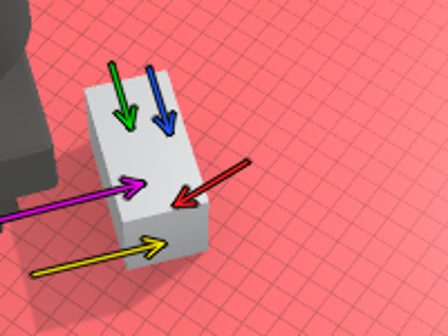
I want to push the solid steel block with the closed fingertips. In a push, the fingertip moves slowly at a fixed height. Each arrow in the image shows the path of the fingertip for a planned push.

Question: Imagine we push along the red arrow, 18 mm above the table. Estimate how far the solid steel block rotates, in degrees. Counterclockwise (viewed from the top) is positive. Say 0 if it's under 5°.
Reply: -22
